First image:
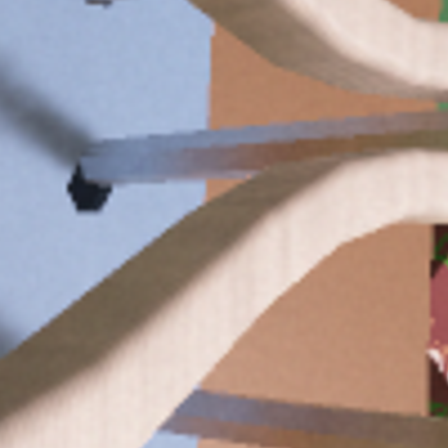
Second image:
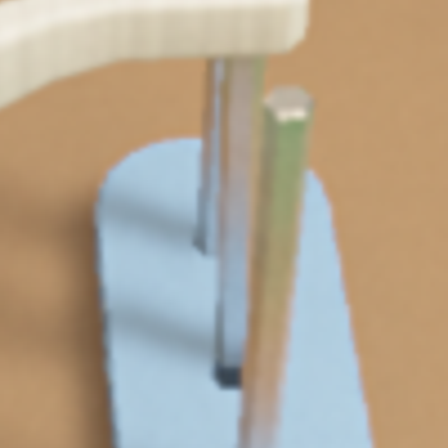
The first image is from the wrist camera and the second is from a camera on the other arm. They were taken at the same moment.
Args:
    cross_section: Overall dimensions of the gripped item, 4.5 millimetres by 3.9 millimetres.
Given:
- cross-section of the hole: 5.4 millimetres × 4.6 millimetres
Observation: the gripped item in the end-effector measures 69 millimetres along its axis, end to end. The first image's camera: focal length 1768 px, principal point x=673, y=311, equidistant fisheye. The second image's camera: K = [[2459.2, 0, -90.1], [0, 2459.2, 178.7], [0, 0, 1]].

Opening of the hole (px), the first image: x=89, y=188
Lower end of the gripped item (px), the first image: x=96, y=163
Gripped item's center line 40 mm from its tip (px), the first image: x=365, y=143
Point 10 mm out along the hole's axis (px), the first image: x=148, y=186
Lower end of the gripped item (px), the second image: x=234, y=356
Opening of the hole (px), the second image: x=231, y=373
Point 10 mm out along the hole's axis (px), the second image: x=235, y=316
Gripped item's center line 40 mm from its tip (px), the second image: x=242, y=103
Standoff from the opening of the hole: 0.2 mm
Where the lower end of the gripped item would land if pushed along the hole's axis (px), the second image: x=234, y=357
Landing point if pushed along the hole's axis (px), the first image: x=95, y=163
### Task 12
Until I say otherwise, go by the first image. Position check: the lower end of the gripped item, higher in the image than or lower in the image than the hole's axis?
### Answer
Higher
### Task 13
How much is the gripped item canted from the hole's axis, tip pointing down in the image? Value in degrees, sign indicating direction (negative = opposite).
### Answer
1
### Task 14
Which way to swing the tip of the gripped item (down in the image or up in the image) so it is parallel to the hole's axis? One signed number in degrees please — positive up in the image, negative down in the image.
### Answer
1
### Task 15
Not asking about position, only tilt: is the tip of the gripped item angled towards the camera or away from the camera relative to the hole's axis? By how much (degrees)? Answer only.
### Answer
Away, 2°
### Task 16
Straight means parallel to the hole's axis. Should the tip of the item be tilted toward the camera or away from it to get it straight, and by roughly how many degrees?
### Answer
Toward the camera, 2°
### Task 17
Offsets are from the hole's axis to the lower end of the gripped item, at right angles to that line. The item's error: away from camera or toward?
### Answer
Away from the camera.
